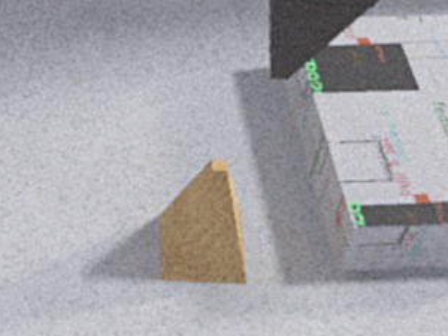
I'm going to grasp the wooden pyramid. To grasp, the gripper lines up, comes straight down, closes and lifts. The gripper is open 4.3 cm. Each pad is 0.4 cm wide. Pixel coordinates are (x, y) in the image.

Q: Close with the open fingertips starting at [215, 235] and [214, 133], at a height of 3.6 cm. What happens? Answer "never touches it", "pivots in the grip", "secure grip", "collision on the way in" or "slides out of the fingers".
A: secure grip
